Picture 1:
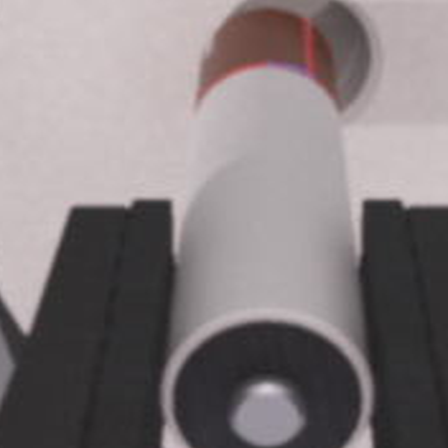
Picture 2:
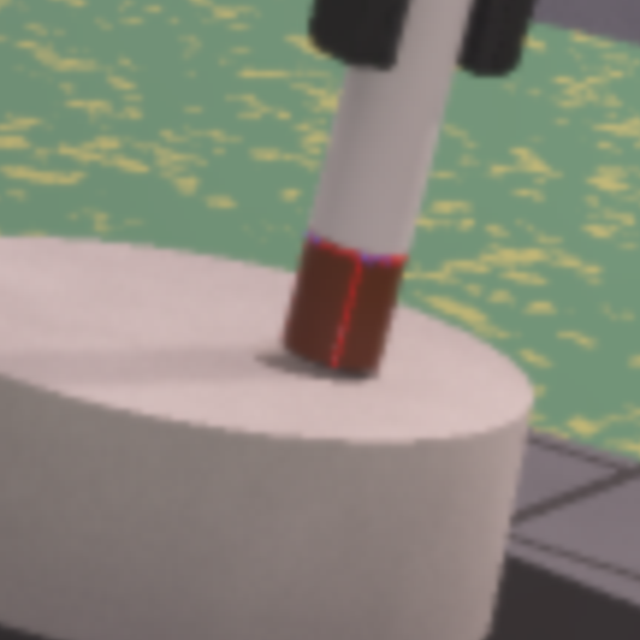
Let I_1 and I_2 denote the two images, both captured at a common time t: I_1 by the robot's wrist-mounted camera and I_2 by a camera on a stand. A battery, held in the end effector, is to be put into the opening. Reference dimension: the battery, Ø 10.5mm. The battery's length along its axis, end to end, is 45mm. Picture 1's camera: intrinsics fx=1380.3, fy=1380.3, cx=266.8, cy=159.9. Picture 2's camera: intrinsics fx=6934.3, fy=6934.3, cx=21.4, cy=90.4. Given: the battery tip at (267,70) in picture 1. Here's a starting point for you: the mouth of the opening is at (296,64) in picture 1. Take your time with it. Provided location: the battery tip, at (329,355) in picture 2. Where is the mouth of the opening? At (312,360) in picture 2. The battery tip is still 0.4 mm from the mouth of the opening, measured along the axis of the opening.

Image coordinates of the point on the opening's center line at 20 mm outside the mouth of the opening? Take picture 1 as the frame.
(316,188)
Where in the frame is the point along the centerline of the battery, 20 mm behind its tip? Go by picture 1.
(267,185)
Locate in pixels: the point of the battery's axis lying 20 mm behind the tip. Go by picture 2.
(376,167)
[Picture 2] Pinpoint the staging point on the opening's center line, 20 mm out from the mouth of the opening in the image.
(347,170)
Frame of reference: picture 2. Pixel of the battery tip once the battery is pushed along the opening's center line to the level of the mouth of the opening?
(329,359)
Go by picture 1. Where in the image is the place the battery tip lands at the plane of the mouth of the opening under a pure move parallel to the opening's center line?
(267,67)
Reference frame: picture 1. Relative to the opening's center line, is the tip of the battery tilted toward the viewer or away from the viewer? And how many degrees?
2.4° away
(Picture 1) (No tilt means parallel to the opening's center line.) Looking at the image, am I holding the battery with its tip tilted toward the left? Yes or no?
No
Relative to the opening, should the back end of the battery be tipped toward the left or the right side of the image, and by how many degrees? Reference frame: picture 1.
Toward the right side, 2.3 degrees
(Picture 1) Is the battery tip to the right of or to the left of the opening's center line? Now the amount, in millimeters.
2.3 mm left
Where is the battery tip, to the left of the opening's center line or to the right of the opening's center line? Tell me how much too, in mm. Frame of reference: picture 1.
2.3 mm left
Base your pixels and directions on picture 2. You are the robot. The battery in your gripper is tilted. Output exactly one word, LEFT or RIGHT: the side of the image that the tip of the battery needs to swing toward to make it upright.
RIGHT
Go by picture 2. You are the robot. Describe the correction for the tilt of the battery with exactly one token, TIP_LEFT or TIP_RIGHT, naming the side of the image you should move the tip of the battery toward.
TIP_RIGHT
